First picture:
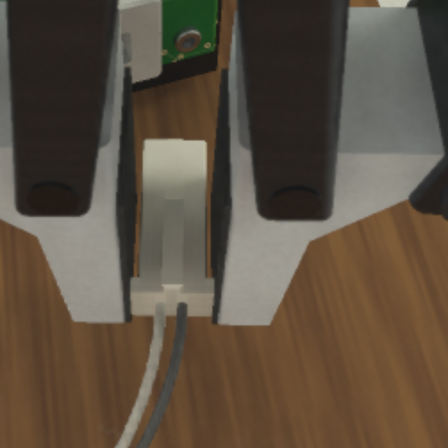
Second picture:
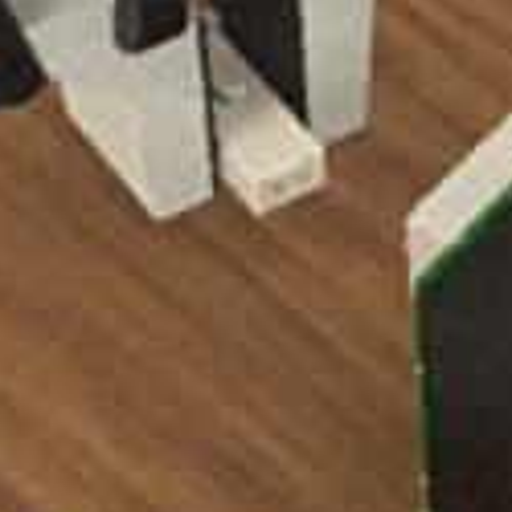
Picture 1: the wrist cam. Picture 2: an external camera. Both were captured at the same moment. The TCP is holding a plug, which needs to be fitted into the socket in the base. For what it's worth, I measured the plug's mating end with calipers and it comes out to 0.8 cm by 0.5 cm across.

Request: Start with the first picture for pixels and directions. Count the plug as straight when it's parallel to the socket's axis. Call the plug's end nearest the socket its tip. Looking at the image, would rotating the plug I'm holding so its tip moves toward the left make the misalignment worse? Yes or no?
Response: No
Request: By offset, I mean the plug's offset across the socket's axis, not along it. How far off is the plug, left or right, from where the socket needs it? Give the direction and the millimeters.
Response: 3.5 mm right
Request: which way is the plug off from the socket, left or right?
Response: right
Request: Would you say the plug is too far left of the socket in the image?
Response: No
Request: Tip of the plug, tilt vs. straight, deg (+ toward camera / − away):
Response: -6°
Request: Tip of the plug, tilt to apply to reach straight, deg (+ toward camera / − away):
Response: 6°
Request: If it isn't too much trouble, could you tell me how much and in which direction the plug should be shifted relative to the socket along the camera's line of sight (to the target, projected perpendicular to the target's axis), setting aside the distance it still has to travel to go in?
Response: 3.3 mm toward the camera
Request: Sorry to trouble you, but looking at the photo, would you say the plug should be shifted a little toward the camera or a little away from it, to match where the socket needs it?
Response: toward
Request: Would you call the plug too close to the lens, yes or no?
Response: No
